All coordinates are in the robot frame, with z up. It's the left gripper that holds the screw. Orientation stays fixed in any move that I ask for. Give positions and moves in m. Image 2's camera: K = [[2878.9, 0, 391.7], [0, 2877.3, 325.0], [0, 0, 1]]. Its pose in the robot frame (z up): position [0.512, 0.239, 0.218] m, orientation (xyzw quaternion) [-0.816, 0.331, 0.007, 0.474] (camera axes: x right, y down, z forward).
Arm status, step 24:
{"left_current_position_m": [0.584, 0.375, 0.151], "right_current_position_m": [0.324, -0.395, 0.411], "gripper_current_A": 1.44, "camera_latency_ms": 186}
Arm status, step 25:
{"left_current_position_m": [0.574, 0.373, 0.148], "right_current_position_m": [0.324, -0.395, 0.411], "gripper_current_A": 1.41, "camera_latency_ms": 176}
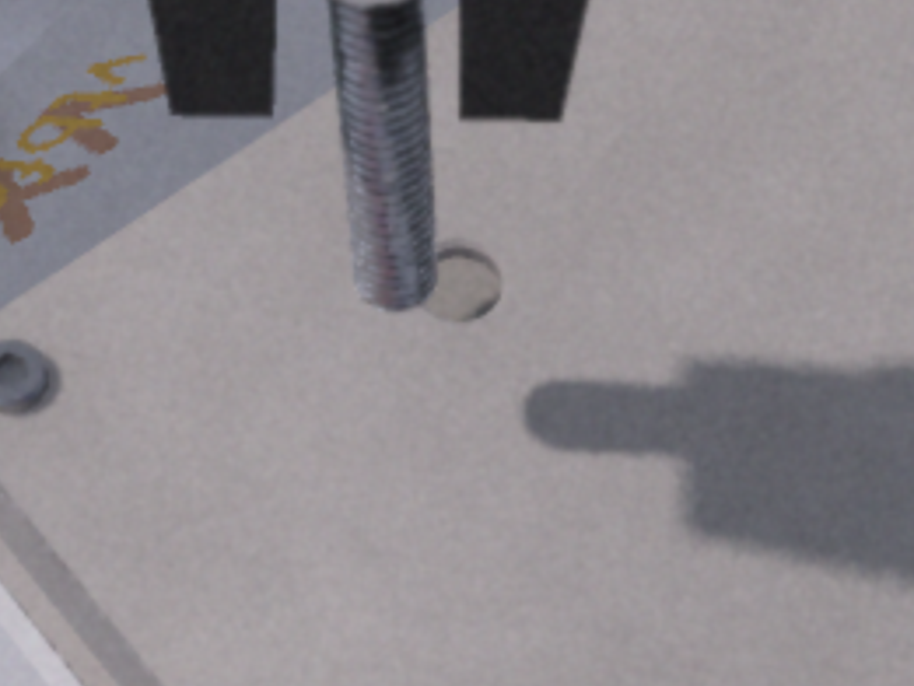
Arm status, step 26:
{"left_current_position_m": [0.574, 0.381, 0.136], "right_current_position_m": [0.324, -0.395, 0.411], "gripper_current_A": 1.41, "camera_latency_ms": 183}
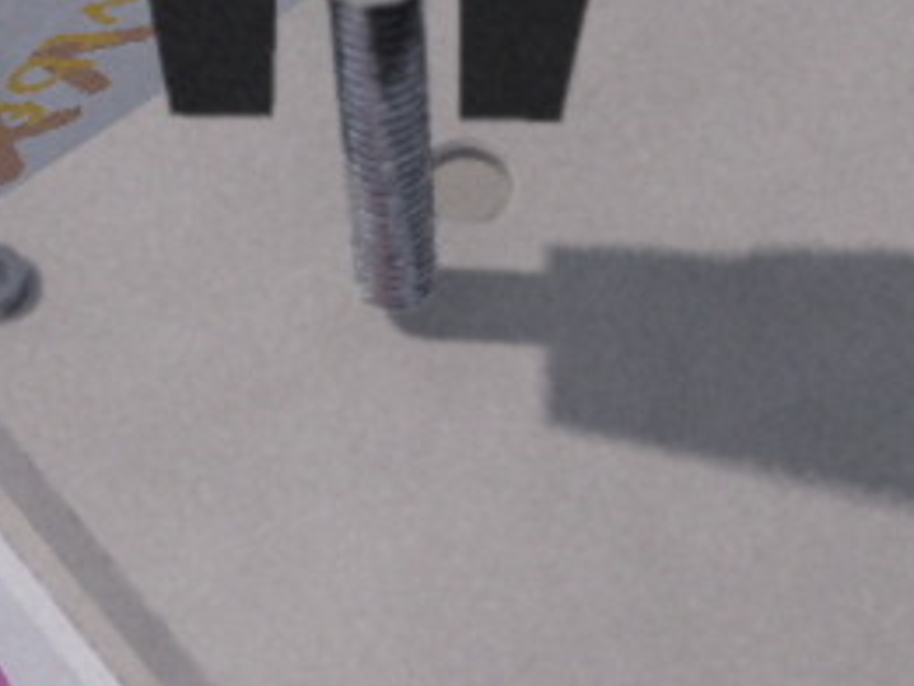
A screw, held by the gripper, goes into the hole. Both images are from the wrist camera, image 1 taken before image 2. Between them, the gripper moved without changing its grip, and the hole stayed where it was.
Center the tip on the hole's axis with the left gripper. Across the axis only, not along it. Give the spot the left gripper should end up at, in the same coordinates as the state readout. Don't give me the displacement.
[0.584, 0.385, 0.138]
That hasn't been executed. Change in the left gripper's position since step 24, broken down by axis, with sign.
[-0.010, 0.006, -0.015]
